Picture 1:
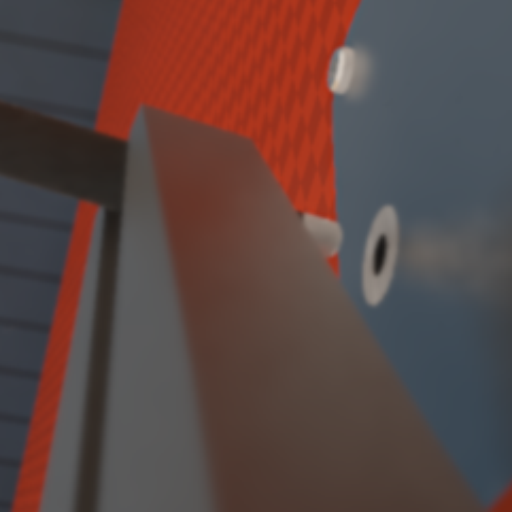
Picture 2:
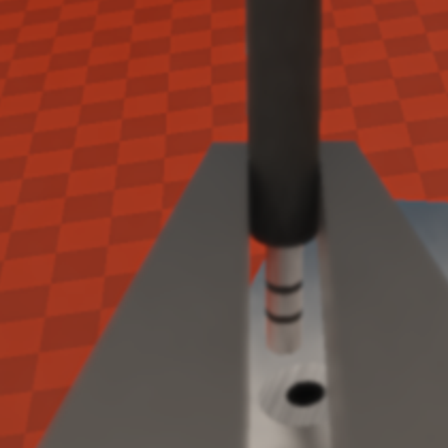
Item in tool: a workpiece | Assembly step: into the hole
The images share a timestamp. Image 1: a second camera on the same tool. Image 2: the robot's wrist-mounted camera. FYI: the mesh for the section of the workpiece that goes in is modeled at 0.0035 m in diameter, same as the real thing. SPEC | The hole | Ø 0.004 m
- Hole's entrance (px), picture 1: (380, 255)
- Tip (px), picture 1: (336, 242)
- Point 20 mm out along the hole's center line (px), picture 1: (168, 218)
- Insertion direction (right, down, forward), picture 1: [0.98, 0.17, 0.11]
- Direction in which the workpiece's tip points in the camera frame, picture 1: [0.94, 0.29, 0.18]
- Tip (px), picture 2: (283, 347)
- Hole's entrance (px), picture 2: (305, 394)
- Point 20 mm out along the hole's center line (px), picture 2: (277, 225)
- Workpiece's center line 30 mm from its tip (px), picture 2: (283, 74)
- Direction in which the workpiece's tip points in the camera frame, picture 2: [0.02, 0.85, 0.53]
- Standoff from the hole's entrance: 3.2 mm
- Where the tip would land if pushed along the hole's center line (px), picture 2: (288, 372)
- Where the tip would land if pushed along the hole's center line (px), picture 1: (368, 247)
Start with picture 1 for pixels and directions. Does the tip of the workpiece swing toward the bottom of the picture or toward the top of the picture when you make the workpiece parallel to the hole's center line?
Up
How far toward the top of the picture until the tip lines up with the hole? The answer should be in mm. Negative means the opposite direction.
-0.5
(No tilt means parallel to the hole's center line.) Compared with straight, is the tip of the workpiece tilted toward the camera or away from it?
The tip is tilted 4° away from the camera.
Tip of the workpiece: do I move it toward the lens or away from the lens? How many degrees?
Toward the lens, 4°
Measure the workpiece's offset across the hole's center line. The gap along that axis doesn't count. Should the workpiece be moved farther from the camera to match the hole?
No
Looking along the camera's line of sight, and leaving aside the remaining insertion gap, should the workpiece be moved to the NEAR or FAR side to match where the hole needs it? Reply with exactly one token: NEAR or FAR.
NEAR
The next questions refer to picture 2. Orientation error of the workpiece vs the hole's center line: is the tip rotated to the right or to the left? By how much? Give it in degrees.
Left, 8°
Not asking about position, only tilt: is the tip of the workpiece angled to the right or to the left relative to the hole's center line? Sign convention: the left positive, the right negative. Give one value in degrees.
8
